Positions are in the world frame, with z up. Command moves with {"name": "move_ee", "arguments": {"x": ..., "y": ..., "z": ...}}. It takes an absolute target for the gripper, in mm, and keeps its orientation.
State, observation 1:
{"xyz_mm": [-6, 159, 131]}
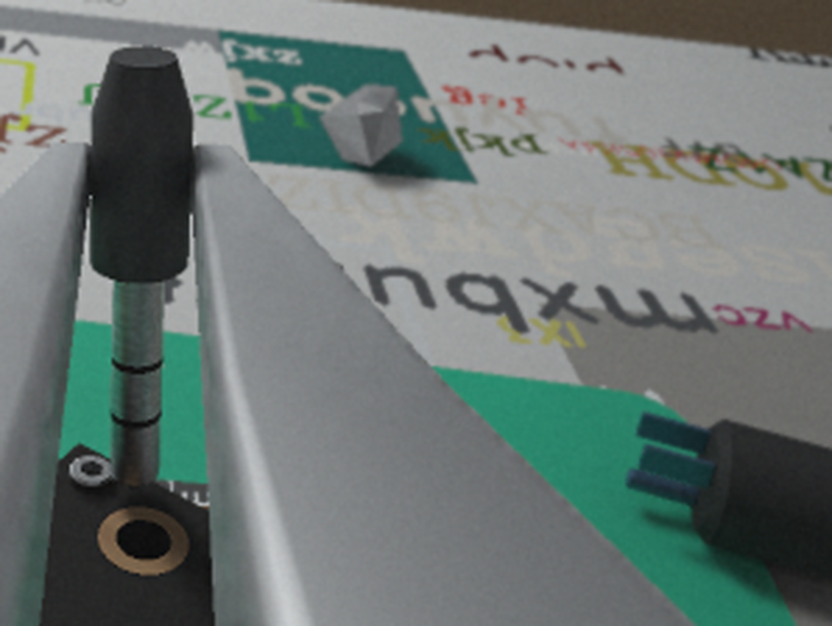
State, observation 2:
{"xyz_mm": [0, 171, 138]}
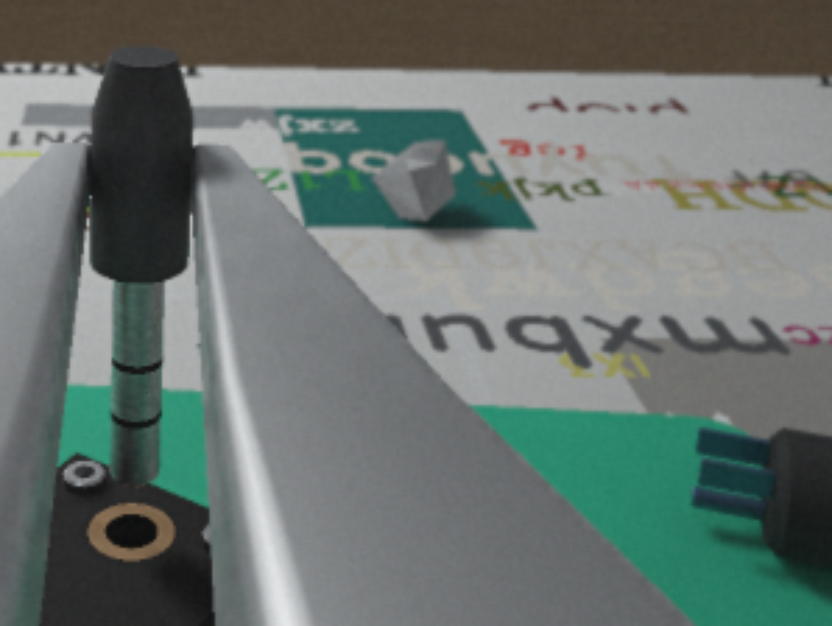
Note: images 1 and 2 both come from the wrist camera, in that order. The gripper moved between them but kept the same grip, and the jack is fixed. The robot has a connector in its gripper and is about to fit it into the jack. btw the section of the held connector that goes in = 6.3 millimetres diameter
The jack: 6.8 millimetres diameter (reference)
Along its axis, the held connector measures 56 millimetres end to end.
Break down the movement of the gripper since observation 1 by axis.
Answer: [6, 12, 7]

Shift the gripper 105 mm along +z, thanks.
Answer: {"name": "move_ee", "arguments": {"x": 0, "y": 171, "z": 243}}

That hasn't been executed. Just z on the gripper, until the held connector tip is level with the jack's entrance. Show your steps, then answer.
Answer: Now at [0, 171, 138]
Move by [0, 0, -8]
x: 0 + 0 = 0
y: 171 + 0 = 171
z: 138 - 8 = 130
=> {"name": "move_ee", "arguments": {"x": 0, "y": 171, "z": 130}}
